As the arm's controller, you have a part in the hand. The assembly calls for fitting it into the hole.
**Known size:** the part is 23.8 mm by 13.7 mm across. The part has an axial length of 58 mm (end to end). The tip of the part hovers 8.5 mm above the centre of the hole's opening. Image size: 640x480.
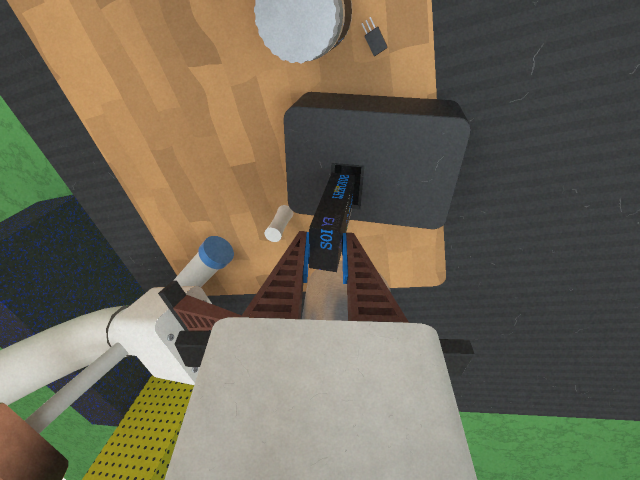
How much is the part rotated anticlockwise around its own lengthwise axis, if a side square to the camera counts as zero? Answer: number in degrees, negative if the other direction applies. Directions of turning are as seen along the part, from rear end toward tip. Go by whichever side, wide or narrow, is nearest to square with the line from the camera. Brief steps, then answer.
Across its tip, its midline runs from [330, 190] to [353, 193]
Square to the camera, that would run from [331, 188] to [352, 195]
So it's rolled about 12° anticlockwise
Answer: +12

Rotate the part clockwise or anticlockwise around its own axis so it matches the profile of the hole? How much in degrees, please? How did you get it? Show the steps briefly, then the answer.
Across its tip, its midline runs from [330, 190] to [353, 193]
Matched to the hole, that would run from [330, 191] to [353, 193]
So it's rolled about 1° clockwise
Answer: anticlockwise, 1 degree
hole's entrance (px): [346, 186]
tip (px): [342, 192]
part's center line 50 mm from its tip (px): [326, 240]
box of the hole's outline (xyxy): [332, 165, 361, 206]
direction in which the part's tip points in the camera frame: [0.19, -0.57, 0.80]
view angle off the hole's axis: 27 degrees
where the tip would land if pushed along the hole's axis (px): [344, 185]
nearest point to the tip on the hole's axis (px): [344, 193]
